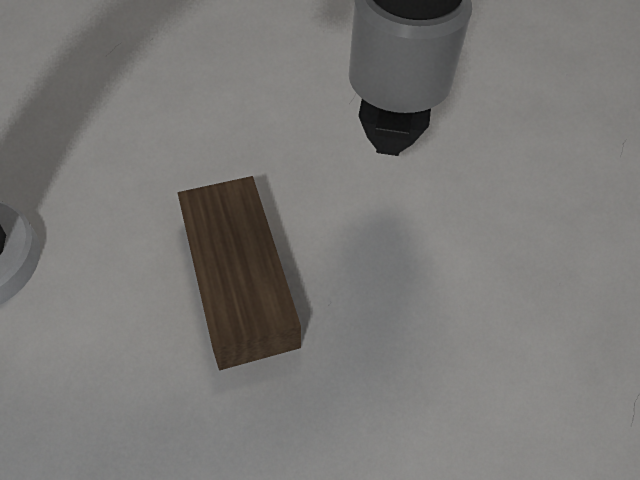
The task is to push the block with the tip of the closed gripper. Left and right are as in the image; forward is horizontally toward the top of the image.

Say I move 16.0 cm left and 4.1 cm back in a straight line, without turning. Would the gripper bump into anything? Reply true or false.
false
